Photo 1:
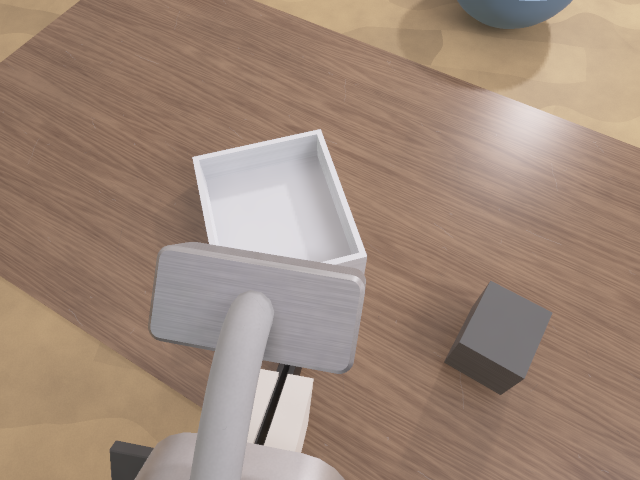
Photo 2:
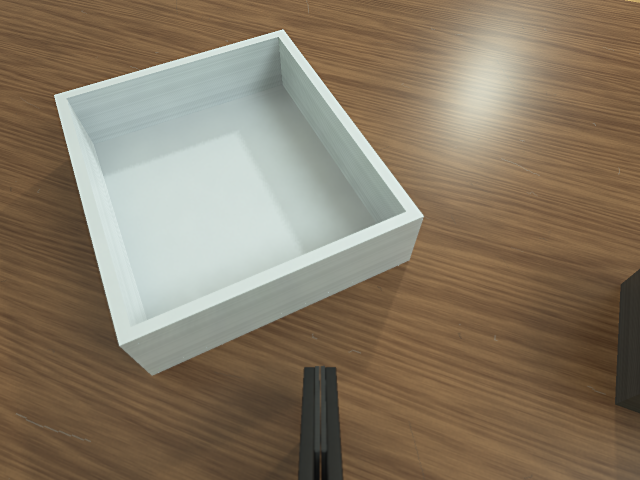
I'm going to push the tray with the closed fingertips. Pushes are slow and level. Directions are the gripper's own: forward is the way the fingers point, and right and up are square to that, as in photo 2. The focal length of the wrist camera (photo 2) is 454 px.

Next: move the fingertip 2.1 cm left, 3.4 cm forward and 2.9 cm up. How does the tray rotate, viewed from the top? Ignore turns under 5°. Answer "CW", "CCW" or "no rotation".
no rotation

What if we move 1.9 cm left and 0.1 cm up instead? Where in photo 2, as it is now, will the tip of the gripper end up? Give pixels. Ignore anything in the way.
[256, 398]
